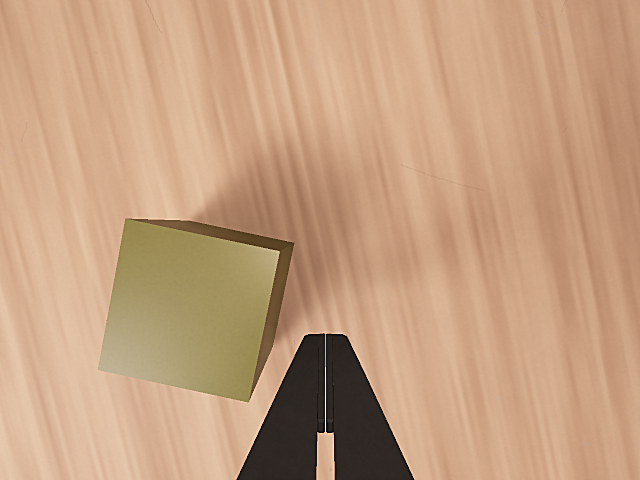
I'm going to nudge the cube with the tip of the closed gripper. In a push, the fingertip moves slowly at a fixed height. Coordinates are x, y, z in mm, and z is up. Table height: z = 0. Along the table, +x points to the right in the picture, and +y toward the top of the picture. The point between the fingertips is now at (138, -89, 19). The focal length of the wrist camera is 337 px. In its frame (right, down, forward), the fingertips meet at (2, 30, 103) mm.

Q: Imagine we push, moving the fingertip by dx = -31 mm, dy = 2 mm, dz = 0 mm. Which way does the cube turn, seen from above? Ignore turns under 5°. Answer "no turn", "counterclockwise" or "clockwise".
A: clockwise
